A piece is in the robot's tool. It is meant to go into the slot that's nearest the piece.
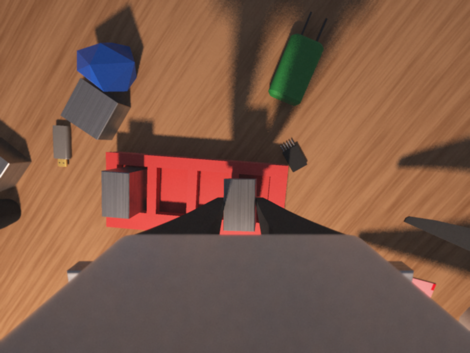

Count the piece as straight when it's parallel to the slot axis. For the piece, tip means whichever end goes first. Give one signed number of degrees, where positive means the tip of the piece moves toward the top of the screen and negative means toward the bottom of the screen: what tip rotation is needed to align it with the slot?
7
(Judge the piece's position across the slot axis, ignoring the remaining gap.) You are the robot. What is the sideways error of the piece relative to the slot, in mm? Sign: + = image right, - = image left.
-7.2 mm
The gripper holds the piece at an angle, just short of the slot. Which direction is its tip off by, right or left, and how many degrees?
Right, 3 degrees
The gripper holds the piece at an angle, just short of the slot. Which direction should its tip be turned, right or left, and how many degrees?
Left, 3 degrees
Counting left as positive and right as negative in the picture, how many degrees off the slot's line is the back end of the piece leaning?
3°
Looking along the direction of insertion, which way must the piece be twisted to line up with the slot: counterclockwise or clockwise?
clockwise
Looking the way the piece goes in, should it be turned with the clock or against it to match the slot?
With it
